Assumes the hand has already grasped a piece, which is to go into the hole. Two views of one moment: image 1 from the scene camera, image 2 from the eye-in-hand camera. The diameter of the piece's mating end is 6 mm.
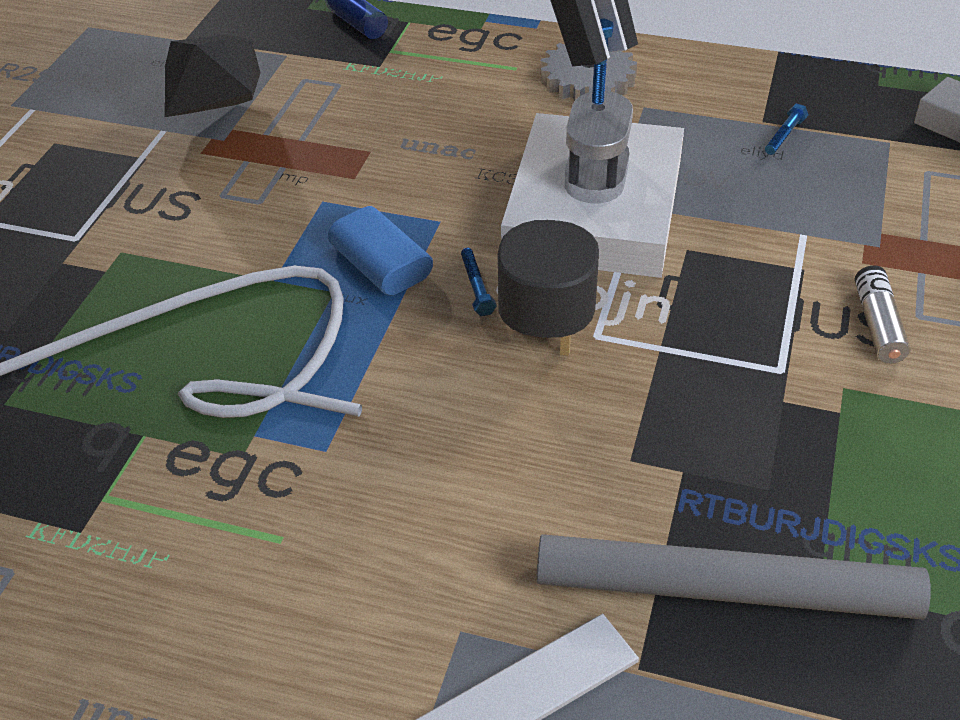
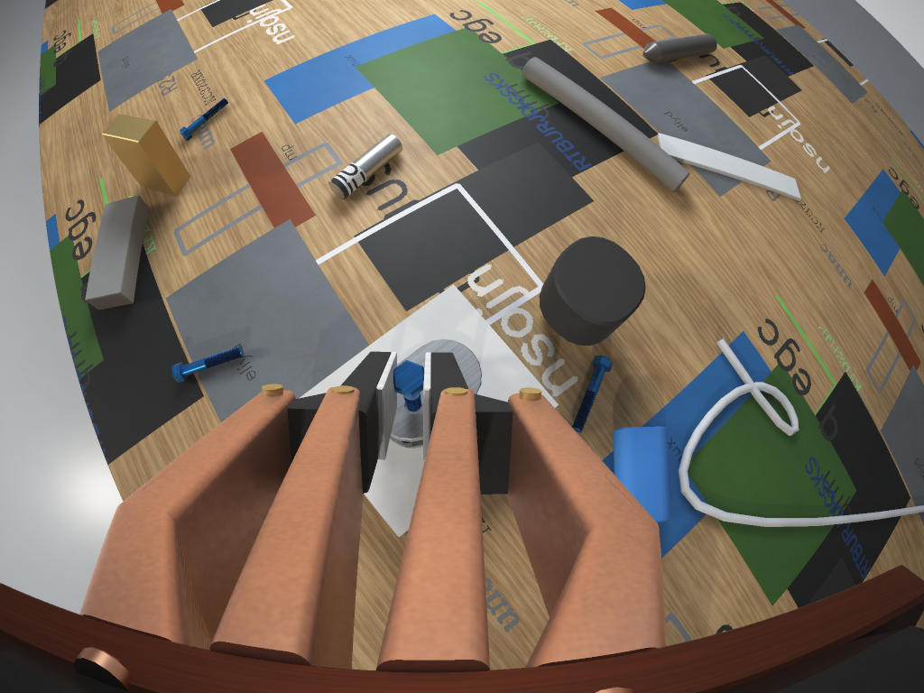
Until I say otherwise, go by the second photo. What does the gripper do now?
It's lined up and straight, so slide it straight in.
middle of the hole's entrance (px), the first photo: (598, 107)
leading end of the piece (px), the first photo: (597, 101)
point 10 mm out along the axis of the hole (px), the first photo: (599, 89)
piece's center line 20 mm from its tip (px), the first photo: (600, 64)
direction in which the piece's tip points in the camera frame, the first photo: [0.02, 0.70, 0.71]
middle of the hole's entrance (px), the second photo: (413, 405)
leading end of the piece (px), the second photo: (413, 404)
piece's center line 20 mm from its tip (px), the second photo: (411, 392)
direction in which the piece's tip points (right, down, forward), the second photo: [-0.07, 0.31, 0.95]
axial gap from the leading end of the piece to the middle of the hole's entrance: 3 mm
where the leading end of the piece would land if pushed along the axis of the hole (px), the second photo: (413, 405)
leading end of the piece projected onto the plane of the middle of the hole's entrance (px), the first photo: (597, 107)
